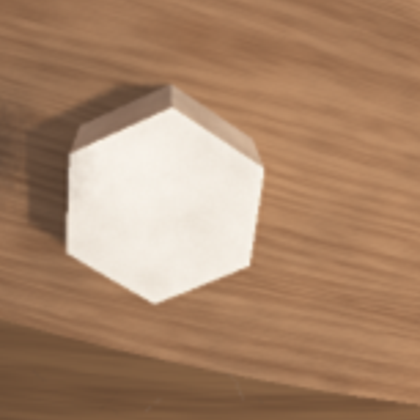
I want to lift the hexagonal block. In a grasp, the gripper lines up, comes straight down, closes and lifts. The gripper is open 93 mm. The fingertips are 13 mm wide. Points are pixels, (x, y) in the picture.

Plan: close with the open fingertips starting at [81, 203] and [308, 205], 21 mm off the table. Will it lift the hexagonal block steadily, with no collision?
No
